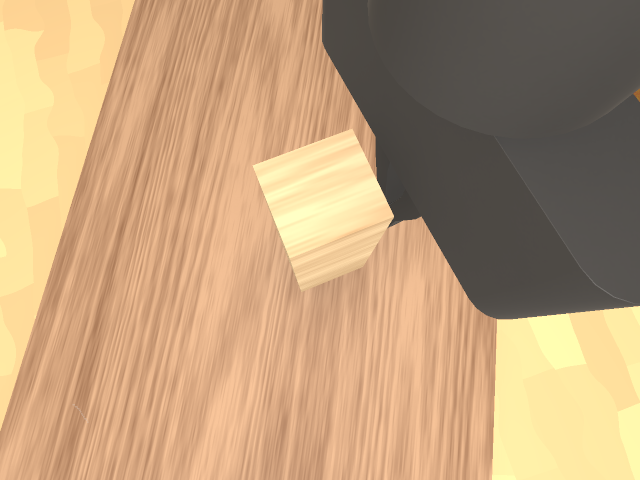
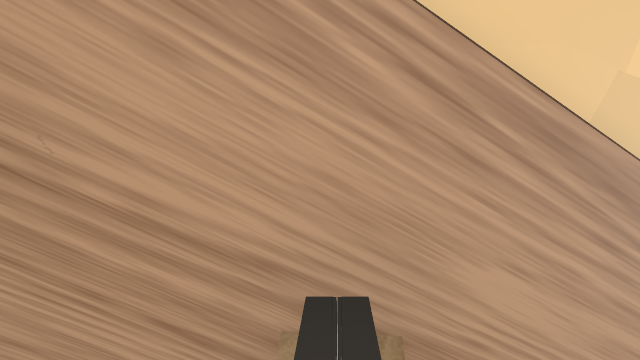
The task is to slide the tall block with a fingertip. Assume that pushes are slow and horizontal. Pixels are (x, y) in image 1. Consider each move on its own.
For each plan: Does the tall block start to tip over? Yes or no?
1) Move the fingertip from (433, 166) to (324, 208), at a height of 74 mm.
Yes
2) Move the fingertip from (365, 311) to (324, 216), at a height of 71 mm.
Yes
